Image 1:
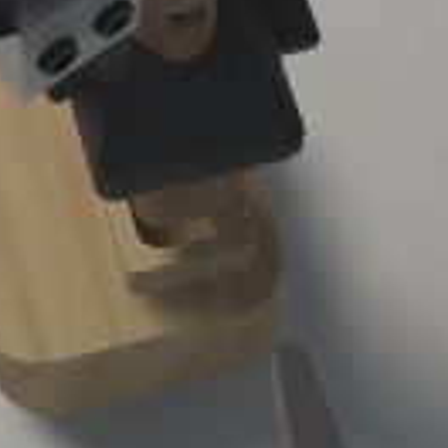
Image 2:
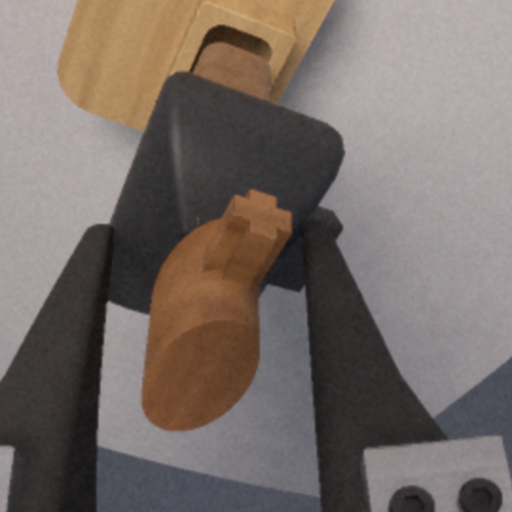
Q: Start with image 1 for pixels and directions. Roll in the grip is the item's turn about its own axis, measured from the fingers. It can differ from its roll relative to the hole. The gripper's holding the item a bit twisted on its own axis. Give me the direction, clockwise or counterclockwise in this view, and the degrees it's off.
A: Clockwise, 24°

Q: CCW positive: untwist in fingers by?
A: +24°
